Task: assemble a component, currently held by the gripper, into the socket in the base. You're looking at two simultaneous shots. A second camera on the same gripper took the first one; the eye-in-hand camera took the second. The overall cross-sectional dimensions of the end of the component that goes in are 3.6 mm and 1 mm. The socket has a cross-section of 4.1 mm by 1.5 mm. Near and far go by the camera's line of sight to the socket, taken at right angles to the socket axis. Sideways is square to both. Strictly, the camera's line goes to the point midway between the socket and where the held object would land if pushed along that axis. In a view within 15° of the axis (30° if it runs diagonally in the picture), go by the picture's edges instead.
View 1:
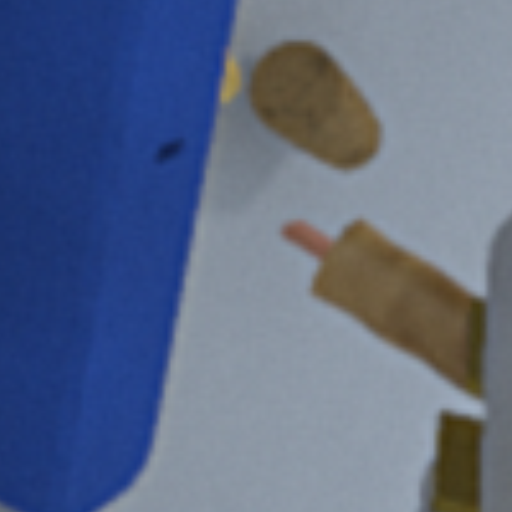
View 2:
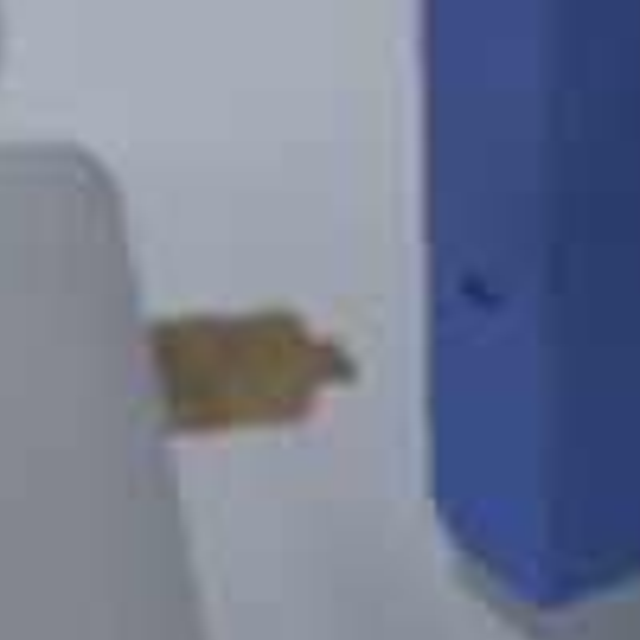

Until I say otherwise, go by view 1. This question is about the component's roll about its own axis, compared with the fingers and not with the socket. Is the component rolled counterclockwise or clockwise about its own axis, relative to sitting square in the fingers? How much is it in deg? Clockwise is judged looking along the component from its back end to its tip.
Can't tell exactly from this view: somewhere between 37° clockwise and 3° clockwise. A closer look or another angle would help.
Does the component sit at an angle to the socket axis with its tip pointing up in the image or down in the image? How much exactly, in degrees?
9° up
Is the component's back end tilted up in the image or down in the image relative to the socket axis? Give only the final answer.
down
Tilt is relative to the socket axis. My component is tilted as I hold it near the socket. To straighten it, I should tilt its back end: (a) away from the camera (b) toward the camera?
b
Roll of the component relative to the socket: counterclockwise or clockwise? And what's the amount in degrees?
Can't tell exactly from this view: probably between 23° clockwise and 10° counterclockwise. I'd look again from closer, or from another side.
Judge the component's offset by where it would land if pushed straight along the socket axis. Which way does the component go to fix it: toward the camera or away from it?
Away from the camera, 3.4 mm.
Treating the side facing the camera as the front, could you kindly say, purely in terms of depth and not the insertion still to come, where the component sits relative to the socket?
In front of it
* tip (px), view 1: [290, 227]
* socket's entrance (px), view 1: [169, 150]
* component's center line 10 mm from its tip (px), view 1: [392, 292]
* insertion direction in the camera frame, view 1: [-0.90, -0.41, 0.17]
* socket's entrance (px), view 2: [479, 291]
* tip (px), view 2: [345, 359]
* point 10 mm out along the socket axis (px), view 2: [363, 325]
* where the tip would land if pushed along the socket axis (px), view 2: [511, 311]
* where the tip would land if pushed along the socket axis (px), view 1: [144, 162]
